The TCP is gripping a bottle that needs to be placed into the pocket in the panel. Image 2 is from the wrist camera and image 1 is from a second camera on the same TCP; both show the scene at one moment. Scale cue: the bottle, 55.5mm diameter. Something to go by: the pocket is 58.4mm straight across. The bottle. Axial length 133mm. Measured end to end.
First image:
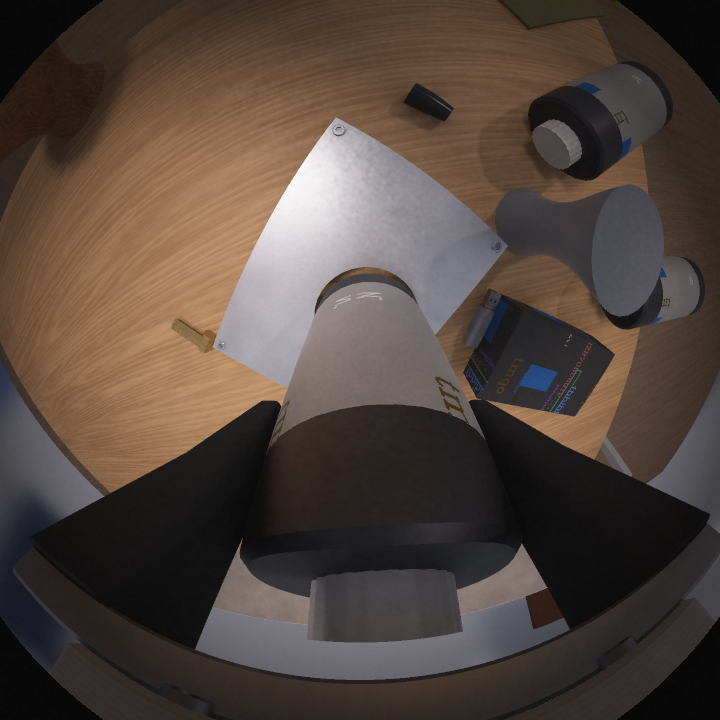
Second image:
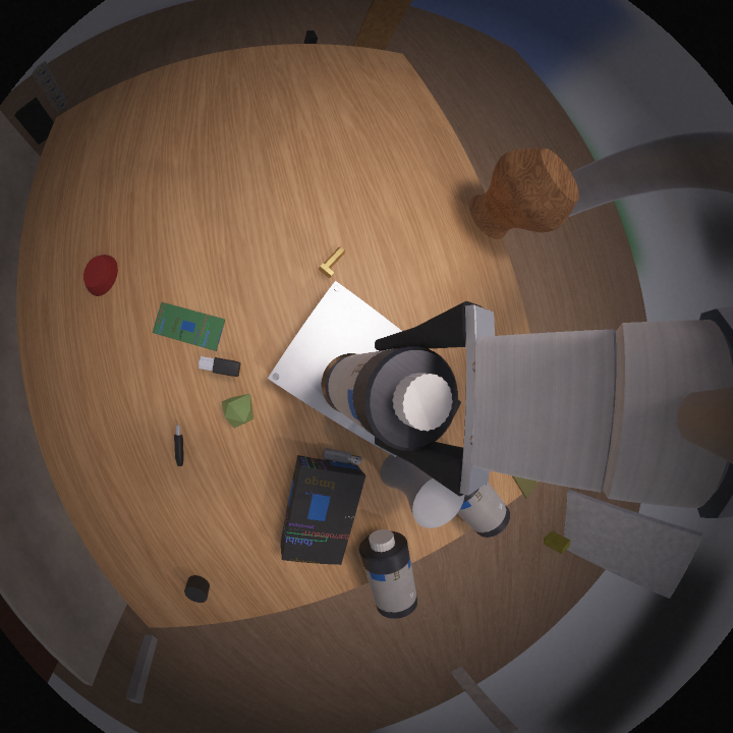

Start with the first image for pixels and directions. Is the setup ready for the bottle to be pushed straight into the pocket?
Yes. It's lined up and straight, so guide it straight in.
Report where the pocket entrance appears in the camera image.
(366, 318)
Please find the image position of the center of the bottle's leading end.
(368, 323)
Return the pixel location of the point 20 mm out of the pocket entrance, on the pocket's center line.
(367, 334)
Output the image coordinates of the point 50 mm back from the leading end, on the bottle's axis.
(372, 378)
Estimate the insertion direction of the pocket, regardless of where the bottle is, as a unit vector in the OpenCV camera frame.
[0.00, -0.52, 0.85]
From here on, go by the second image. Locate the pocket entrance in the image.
(351, 383)
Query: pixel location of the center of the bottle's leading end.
(354, 385)
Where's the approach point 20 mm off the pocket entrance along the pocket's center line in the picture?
(357, 385)
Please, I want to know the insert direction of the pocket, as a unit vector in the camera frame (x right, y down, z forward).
[-0.31, 0.00, 0.95]
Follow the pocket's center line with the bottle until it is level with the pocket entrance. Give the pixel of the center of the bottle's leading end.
(352, 384)
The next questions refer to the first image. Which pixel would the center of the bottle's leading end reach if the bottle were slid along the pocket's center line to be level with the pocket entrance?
(368, 318)
